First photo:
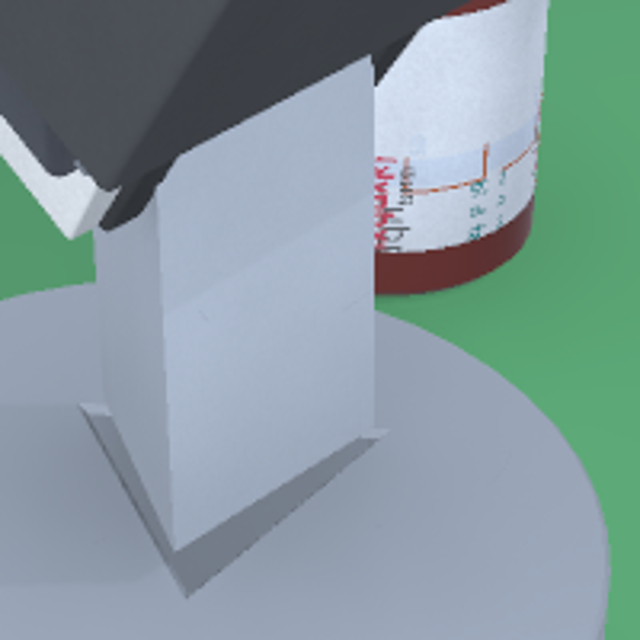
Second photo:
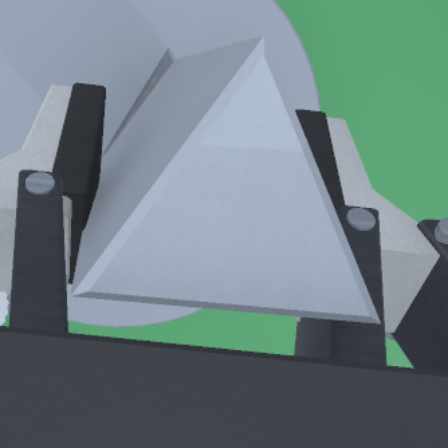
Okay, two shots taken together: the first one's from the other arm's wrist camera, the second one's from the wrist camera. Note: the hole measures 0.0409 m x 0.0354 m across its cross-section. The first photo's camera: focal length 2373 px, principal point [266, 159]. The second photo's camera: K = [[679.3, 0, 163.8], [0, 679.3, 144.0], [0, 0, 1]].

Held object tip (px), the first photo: [218, 463]
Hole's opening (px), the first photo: [218, 473]
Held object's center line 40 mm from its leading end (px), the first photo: [207, 198]
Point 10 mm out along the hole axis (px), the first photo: [217, 413]
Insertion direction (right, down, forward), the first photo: [0.00, 0.86, 0.52]
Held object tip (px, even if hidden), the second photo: [165, 137]
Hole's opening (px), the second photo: [165, 136]
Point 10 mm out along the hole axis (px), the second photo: [166, 141]
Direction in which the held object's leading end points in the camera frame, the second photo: [-0.08, -0.10, 0.99]
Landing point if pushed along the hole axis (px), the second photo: [165, 136]
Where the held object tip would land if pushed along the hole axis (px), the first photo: [218, 473]
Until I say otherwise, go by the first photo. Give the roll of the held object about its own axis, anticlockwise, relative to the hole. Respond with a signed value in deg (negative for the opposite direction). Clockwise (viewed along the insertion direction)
-5.0
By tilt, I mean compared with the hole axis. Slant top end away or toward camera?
toward
